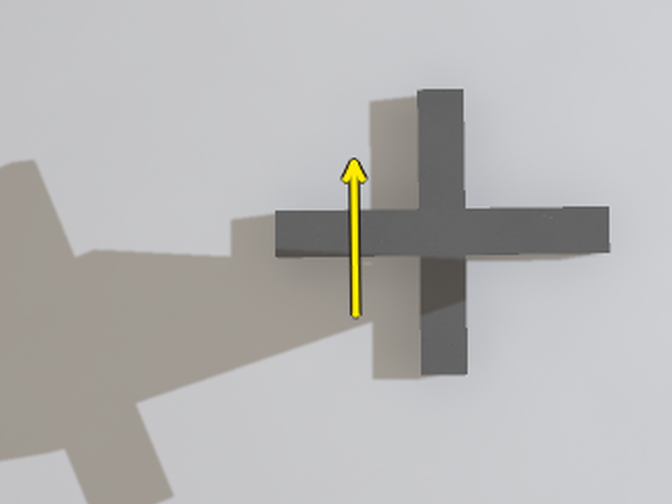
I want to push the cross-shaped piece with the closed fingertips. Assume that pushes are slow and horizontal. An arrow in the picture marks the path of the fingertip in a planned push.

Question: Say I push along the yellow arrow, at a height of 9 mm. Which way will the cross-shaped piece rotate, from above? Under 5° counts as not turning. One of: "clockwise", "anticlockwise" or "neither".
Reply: clockwise
